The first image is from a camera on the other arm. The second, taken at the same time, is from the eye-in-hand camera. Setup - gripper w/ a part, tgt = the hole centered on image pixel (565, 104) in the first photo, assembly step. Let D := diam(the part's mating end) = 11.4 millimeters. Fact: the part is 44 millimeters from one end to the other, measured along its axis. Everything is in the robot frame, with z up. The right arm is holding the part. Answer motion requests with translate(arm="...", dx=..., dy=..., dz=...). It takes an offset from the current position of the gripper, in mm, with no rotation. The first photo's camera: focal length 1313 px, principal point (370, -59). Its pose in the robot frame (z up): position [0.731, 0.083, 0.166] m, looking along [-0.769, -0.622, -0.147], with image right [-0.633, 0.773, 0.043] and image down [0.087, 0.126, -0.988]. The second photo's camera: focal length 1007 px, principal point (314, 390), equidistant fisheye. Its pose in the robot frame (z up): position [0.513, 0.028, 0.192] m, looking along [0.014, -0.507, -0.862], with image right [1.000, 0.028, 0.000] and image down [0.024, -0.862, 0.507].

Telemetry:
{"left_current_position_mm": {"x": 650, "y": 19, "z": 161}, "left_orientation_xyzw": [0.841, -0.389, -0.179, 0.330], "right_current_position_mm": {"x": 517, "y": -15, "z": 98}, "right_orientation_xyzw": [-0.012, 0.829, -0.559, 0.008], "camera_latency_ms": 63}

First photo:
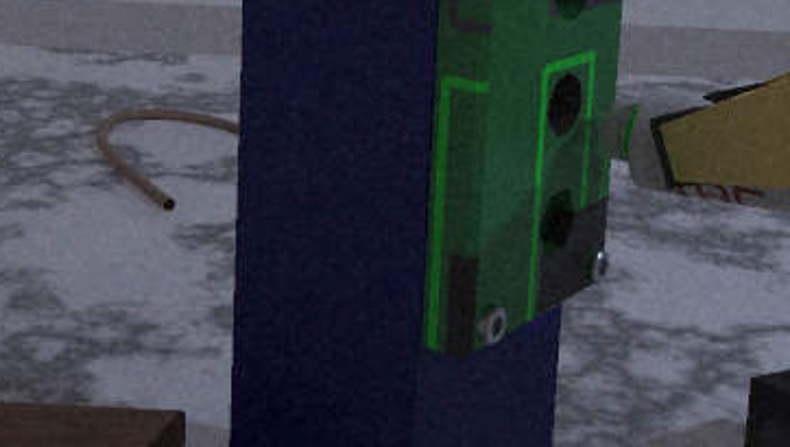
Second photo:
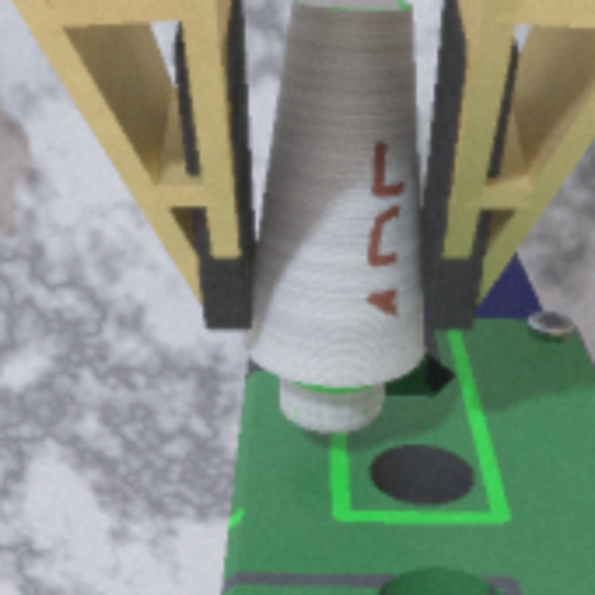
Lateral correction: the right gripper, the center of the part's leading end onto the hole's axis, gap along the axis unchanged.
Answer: translate(arm="right", dx=10, dy=0, dz=5)
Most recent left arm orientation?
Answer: [0.841, -0.389, -0.179, 0.330]
